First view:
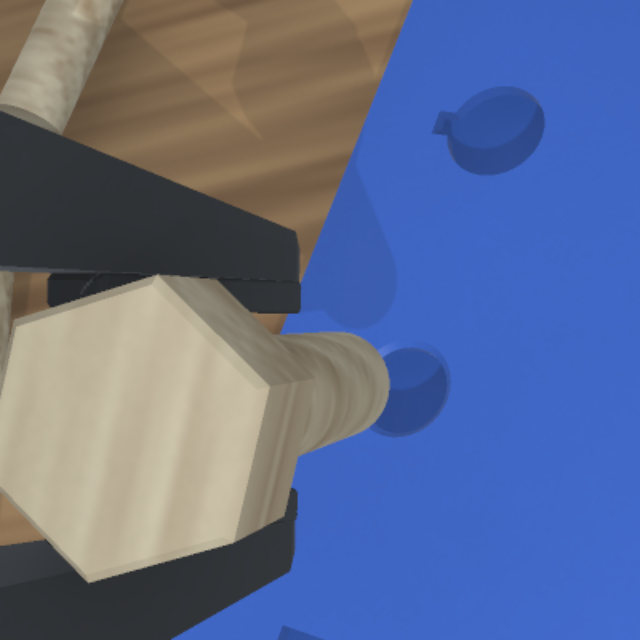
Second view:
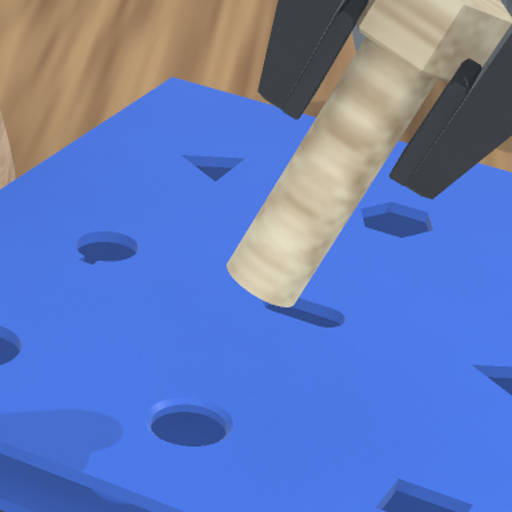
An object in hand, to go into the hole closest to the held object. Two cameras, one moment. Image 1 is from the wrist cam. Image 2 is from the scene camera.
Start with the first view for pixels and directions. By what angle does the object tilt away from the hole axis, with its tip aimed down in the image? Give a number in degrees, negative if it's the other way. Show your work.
Tip at [337, 384]
30 mm back along its center line: [213, 410]
If it were straight, that would be at [153, 239]
The difference has a component of 163.5 px down in the image
At about 13.64 px/mm, that's 163.5 / 13.64 = 12.0 mm
Its back end leans asin(12.0 / 30) = 24° that way, so its tip points up in the image
=> -24
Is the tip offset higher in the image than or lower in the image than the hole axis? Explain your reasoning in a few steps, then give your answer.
Tip at [337, 384], hole at [402, 387]
Gap along the axis ≈ 20.4 mm
Pushed straight in, it lands at [418, 448]
Its miss has a component of 62.7 px down in the image
Scale that way ≈ 8.78 px/mm
Offset = 62.7 / 8.78 = 7.1 mm
=> Lower
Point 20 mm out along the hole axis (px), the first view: [322, 317]
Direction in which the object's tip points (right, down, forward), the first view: [0.14, -0.02, 0.99]
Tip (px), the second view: [260, 283]
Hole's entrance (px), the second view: [189, 421]
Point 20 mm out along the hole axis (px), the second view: [200, 286]
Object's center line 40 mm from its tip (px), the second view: [434, 5]
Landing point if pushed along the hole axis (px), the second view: [246, 420]
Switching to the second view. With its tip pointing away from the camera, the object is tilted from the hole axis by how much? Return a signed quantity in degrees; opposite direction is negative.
-7
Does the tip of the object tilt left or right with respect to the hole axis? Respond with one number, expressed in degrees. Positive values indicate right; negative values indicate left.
-24
